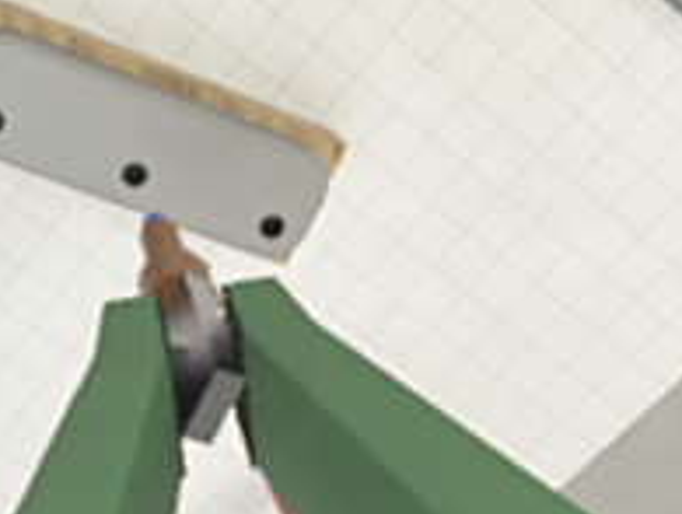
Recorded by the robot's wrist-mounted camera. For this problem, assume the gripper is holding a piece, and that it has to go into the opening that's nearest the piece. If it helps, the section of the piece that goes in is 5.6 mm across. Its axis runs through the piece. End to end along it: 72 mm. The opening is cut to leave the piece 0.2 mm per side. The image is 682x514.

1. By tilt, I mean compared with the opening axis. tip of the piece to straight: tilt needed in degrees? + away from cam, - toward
+2°

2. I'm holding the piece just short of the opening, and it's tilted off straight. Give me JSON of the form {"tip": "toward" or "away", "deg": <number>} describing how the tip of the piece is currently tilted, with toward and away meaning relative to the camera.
{"tip": "toward", "deg": 2}

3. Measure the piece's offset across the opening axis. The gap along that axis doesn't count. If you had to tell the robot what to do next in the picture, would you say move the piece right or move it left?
I'd say move it left.

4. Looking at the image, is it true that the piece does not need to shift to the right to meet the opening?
Yes

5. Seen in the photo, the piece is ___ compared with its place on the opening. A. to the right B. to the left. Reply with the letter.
A

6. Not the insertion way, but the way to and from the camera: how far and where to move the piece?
4 mm closer to the camera

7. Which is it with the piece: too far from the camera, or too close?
Too far from the camera, 4 mm.
